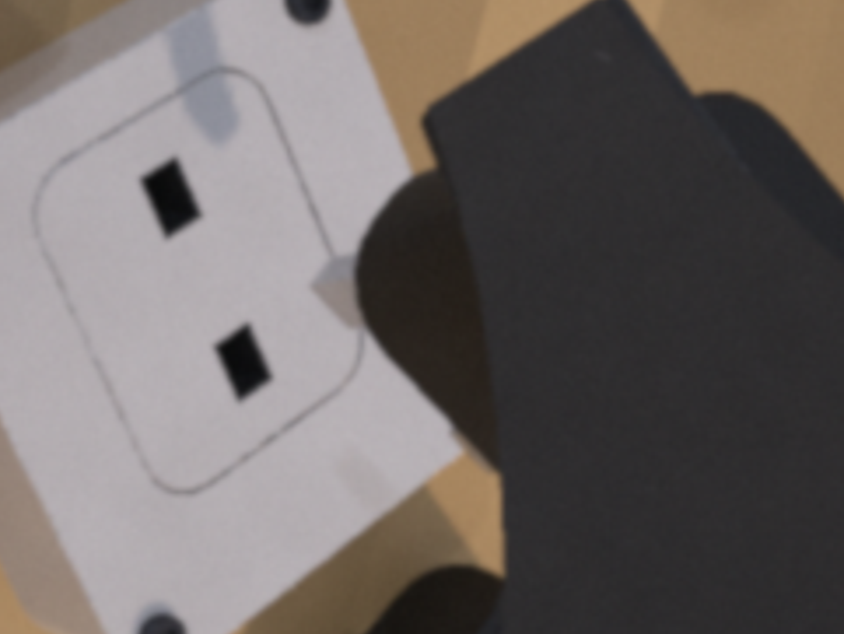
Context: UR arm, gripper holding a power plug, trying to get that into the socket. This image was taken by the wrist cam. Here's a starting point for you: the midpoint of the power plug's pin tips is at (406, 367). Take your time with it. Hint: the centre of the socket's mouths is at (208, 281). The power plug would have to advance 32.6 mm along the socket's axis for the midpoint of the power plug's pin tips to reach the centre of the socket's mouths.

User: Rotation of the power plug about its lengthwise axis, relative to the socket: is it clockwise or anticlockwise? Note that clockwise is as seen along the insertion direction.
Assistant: anticlockwise

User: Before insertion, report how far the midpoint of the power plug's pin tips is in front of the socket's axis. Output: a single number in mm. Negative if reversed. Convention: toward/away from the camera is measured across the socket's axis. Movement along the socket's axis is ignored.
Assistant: -4.3

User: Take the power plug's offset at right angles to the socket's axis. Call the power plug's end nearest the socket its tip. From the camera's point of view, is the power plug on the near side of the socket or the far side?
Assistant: The far side.

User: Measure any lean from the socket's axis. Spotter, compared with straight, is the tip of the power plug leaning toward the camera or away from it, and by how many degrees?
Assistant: Away from the camera, 7°

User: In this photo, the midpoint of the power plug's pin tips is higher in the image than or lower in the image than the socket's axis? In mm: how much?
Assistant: lower, 6.0 mm

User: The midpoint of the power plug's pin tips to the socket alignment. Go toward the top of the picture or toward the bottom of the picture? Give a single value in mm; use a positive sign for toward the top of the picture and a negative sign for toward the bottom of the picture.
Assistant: 6.0
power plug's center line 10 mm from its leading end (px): (462, 361)
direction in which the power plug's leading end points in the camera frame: [-0.47, 0.12, 0.88]
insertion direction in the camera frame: [-0.56, -0.06, 0.83]
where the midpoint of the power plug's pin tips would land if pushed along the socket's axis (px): (230, 337)
